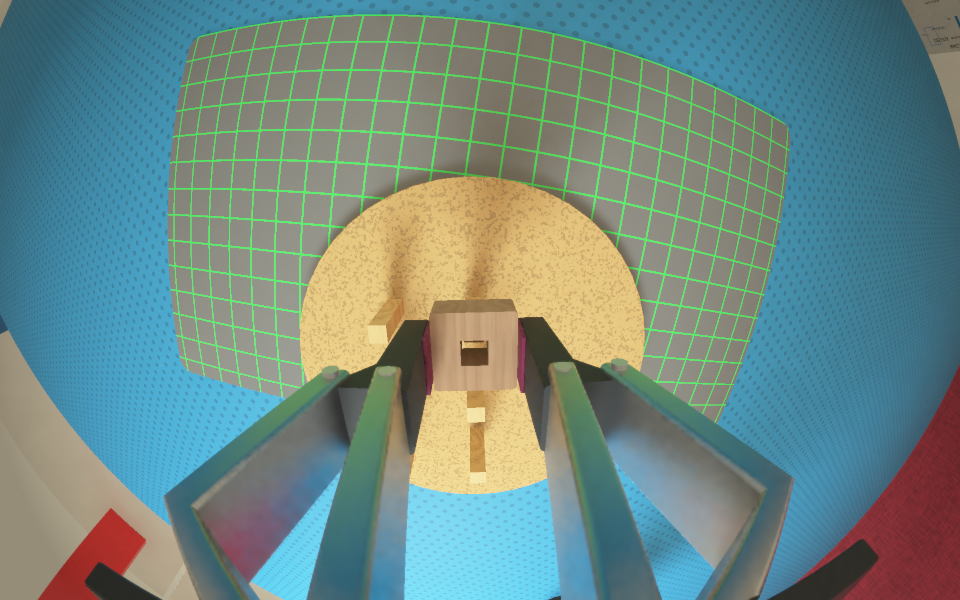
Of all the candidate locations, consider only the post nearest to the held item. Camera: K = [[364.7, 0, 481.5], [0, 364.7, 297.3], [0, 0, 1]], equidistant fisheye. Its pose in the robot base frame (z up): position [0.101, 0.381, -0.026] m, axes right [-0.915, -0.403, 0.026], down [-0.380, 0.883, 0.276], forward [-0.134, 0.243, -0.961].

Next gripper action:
It's lined up and straight, so push it straight on.
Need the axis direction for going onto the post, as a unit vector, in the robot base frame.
[0.00, 0.00, -1.00]
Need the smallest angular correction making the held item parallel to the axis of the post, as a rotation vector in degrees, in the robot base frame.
[0, 0, 0]
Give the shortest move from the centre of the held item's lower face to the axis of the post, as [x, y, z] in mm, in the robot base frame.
[0.1, 0.1, 0.0]
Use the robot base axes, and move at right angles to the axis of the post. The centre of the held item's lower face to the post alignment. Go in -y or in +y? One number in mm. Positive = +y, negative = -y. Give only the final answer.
0
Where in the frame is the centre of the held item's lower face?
[474, 336]
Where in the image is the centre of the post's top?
[473, 333]
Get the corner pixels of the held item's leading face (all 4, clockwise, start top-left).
[433, 300], [513, 298], [512, 369], [437, 371]
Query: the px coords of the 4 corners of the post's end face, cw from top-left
[463, 324], [483, 323], [483, 342], [464, 342]
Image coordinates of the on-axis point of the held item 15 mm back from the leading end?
[474, 352]
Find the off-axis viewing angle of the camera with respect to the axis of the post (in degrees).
21.6 degrees
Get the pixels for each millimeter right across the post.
2.5
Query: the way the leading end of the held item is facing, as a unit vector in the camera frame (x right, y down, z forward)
[-0.03, -0.28, 0.96]
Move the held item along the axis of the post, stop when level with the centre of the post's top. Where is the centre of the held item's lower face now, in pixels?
[474, 333]
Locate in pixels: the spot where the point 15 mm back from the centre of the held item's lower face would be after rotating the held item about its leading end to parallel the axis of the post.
[474, 352]
